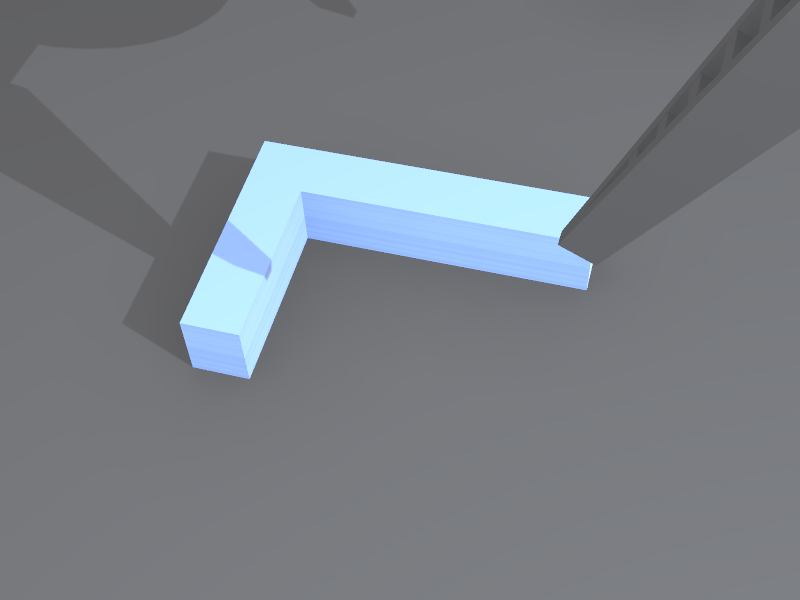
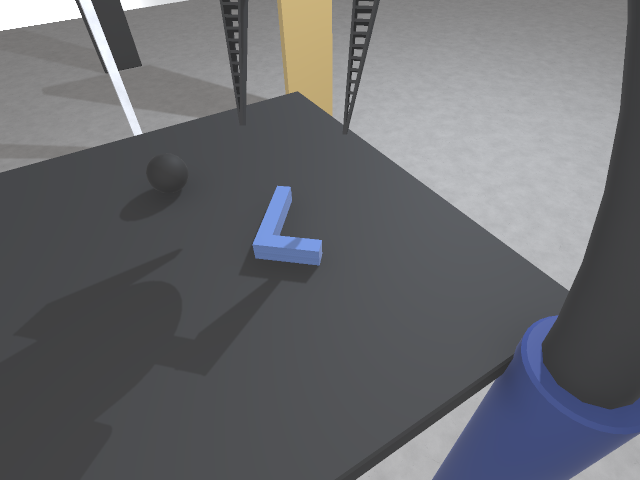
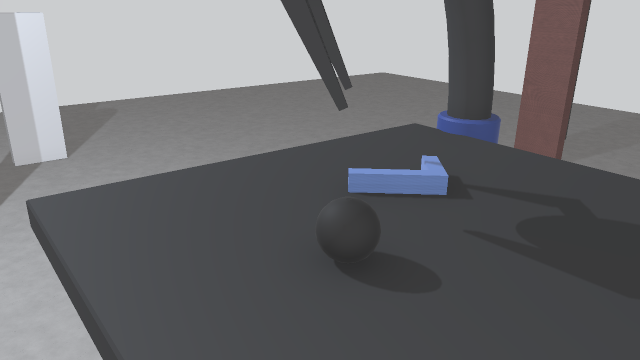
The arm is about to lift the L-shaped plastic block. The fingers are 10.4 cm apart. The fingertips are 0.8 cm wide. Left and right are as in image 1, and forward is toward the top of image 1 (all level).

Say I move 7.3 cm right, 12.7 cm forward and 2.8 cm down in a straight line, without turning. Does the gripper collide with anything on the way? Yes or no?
No
